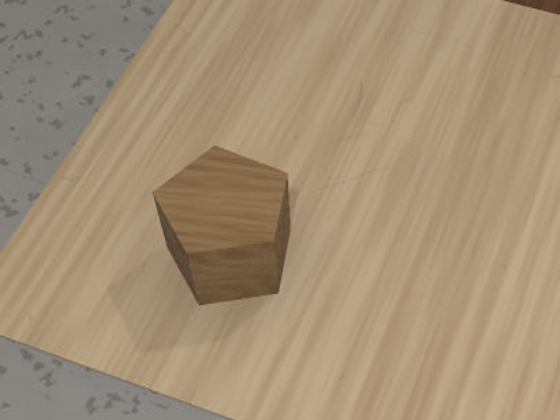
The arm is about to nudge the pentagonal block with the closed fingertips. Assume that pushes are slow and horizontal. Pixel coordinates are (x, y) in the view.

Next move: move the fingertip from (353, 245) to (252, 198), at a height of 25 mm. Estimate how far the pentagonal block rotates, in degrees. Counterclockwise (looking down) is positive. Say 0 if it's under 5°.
22
